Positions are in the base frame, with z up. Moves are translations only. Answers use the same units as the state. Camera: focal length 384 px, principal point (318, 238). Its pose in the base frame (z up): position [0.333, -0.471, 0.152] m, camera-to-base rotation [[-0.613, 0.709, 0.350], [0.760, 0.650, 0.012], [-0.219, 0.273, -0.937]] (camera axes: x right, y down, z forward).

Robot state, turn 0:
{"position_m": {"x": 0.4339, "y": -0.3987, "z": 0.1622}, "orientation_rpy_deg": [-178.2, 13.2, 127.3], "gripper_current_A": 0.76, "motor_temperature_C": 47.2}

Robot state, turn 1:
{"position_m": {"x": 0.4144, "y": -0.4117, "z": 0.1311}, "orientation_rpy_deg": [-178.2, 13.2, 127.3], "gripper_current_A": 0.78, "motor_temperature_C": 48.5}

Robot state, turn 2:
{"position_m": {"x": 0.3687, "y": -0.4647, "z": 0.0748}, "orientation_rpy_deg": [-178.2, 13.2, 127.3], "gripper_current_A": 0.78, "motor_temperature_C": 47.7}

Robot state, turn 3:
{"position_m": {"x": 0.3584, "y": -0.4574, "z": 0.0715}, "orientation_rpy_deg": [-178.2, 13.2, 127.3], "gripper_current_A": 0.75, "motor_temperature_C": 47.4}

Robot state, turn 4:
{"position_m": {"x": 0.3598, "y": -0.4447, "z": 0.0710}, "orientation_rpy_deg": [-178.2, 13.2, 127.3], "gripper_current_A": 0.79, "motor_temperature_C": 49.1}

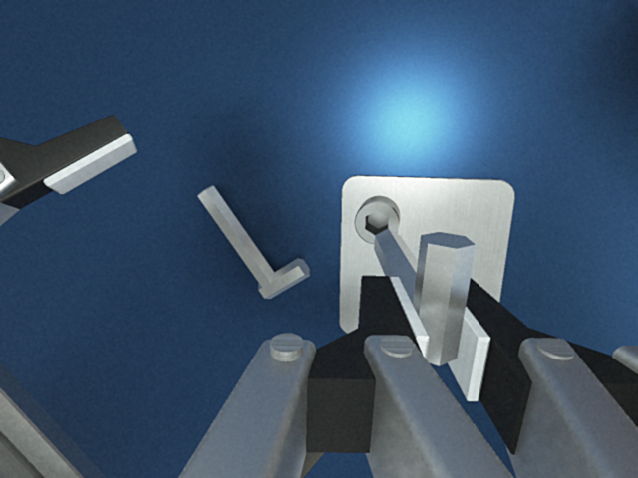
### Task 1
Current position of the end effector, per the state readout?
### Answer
{"x": 0.3598, "y": -0.4447, "z": 0.0710}
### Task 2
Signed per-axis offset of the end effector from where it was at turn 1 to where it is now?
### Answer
{"x": -0.0546, "y": -0.0330, "z": -0.0601}
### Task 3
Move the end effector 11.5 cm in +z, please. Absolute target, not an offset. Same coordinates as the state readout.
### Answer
{"x": 0.3598, "y": -0.4447, "z": 0.1860}
